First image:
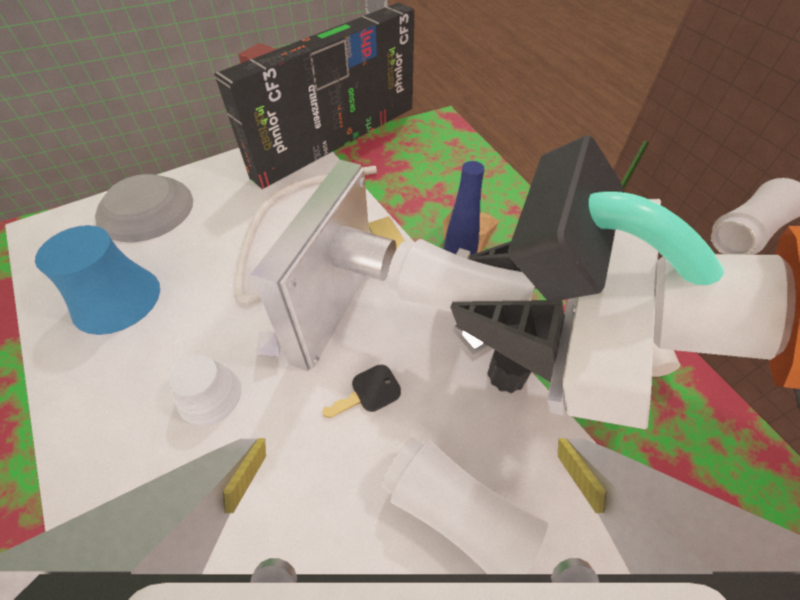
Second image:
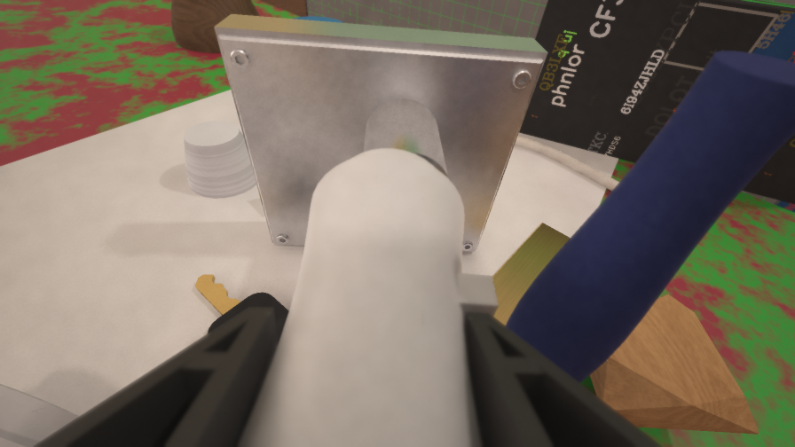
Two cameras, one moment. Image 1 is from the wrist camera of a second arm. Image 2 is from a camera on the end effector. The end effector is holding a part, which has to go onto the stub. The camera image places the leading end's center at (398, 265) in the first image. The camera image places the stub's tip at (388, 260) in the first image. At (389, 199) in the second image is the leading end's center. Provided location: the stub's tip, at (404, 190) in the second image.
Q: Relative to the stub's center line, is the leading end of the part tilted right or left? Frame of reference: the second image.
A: right
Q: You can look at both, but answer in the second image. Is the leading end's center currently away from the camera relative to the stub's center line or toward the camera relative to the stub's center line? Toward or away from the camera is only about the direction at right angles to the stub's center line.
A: toward
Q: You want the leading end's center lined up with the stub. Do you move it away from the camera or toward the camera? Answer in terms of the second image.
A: away
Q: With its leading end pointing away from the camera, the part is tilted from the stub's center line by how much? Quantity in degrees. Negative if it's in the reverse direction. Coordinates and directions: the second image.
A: 2
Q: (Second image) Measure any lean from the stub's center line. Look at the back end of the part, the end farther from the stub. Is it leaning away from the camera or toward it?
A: Toward it
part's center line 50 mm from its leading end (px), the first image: (481, 293)
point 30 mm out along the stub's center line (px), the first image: (436, 274)
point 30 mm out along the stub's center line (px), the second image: (409, 276)
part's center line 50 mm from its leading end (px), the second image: (368, 405)
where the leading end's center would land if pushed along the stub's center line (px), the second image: (389, 180)
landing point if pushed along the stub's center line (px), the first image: (385, 262)
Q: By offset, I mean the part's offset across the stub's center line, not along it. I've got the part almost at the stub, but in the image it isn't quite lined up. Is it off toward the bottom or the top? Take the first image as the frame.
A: bottom
